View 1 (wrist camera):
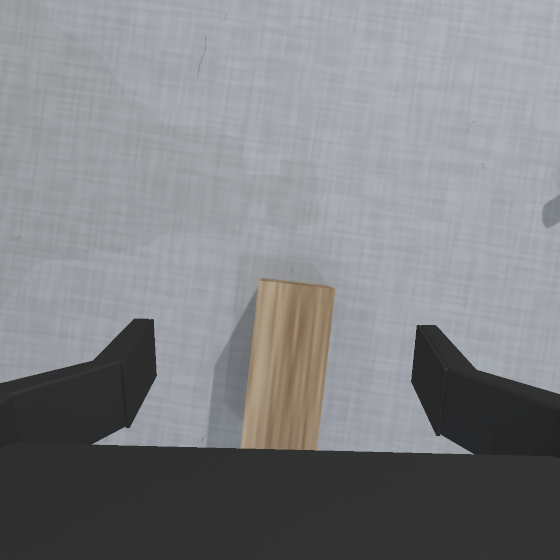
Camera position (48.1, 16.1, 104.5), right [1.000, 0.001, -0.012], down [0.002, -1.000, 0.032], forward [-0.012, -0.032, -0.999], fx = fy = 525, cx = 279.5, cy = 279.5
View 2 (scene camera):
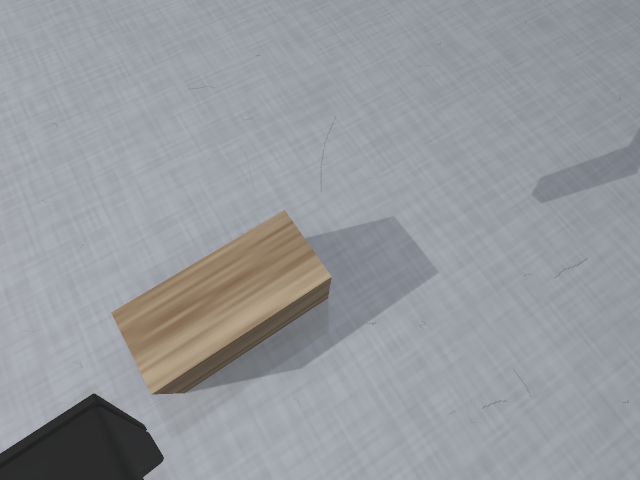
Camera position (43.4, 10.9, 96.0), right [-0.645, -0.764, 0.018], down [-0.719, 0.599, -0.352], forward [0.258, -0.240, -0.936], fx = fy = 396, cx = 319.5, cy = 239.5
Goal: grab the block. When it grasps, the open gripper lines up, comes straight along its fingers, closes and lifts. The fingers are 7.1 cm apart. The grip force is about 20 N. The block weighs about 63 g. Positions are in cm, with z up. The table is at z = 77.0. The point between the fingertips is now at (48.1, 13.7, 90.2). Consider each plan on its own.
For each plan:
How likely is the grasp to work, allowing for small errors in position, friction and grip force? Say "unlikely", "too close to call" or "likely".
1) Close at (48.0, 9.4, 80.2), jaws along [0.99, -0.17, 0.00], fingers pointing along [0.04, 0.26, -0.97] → likely
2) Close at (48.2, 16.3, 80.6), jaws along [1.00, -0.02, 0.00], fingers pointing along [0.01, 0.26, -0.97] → unlikely
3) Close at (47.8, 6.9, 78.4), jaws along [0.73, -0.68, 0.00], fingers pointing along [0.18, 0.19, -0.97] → unlikely
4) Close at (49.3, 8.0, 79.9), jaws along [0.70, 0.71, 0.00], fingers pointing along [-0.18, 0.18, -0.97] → unlikely
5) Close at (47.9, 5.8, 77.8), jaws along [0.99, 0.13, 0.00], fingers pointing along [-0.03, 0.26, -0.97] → unlikely
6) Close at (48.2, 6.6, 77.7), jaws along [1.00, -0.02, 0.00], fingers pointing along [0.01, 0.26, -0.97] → unlikely
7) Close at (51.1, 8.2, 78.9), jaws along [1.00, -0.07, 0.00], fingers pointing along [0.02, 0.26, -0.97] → unlikely
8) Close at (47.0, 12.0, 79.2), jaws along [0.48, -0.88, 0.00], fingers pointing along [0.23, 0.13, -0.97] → unlikely
